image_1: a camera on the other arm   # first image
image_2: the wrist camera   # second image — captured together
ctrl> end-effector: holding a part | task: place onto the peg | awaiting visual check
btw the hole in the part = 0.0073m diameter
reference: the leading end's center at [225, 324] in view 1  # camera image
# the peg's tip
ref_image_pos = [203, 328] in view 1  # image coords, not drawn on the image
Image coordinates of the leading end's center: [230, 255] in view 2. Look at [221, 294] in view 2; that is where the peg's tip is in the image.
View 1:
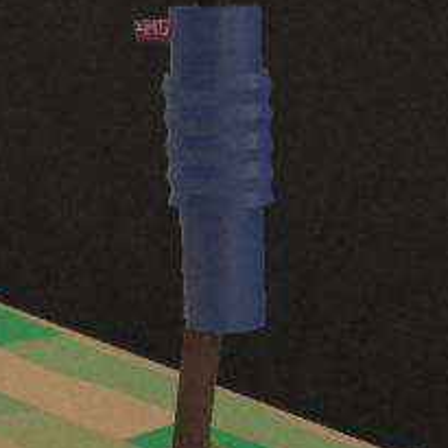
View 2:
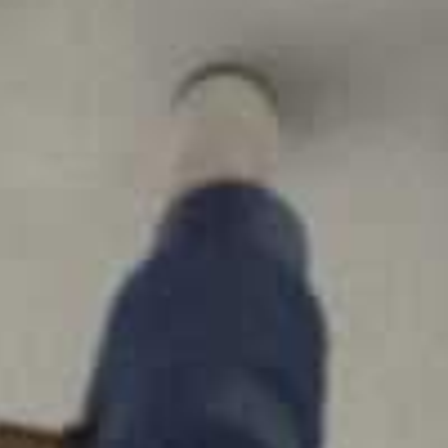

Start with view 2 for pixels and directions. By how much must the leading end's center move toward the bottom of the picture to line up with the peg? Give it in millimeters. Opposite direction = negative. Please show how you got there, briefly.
Leading end at [230, 255], peg at [221, 294]
Gap along the axis ≈ 1.5 mm
Pushed straight on, it lands at [230, 252]
Its miss has a component of 42.1 px toward the top of the picture
Scale that way ≈ 11.04 px/mm
Offset = 42.1 / 11.04 = 3.8 mm
So: 3.8
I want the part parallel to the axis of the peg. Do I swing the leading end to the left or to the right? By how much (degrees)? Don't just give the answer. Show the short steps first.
Leading end at [230, 255]
30 mm back along its center line: [209, 385]
If it were straight, that would be at [231, 327]
The difference has a component of 21.4 px to the left
At about 12.88 px/mm, that's 21.4 / 12.88 = 1.7 mm
Its back end leans asin(1.7 / 30) = 3° that way, so its leading end points to the right
So: left, 3 degrees
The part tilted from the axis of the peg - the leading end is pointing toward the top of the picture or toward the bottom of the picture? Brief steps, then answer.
Leading end at [230, 255]
30 mm back along its center line: [209, 385]
If it were straight, that would be at [231, 327]
The difference has a component of 58.8 px toward the bottom of the picture
At about 12.66 px/mm, that's 58.8 / 12.66 = 4.6 mm
Its back end leans asin(4.6 / 30) = 9° that way, so its leading end points toward the top of the picture
So: up
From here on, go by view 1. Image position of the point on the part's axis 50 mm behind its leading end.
[215, 24]
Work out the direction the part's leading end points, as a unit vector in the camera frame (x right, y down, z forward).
[0.02, 0.93, 0.37]
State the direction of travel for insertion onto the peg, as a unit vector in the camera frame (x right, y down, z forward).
[-0.14, 0.90, 0.42]
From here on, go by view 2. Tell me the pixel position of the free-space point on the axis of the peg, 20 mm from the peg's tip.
[220, 343]
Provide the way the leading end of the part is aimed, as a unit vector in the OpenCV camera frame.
[0.05, -0.49, 0.87]
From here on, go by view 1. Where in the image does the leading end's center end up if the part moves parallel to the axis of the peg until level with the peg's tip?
[224, 332]
